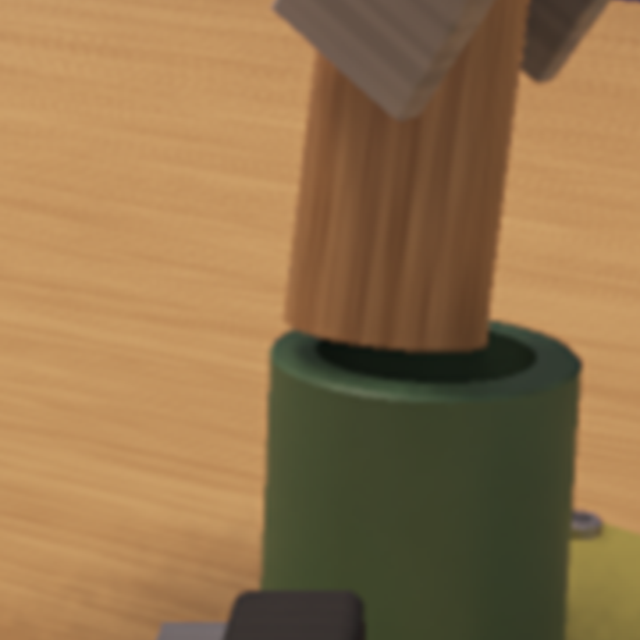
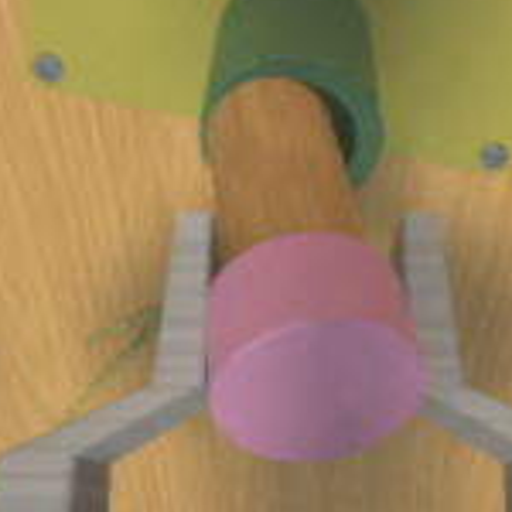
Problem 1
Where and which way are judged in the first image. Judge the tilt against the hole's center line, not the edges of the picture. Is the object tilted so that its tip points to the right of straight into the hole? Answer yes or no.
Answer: no
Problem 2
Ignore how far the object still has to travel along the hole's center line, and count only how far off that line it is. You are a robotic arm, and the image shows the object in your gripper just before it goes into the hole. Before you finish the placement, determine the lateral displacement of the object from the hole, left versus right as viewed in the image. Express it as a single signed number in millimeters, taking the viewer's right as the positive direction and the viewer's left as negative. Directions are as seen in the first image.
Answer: -4.2 mm
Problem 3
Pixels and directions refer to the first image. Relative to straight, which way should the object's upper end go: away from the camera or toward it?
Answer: Its upper end should go toward the camera.
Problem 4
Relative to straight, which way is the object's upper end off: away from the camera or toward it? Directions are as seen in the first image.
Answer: Its upper end is off away from the camera.
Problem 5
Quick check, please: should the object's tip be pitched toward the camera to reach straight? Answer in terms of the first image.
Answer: No
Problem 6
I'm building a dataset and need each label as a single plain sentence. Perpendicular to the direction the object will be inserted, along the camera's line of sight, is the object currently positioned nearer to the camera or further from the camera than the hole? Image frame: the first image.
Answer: It is positioned nearer to the camera.
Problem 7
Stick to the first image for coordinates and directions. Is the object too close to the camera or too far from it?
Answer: Too close
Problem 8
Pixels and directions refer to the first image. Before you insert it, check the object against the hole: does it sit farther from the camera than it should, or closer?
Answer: Closer
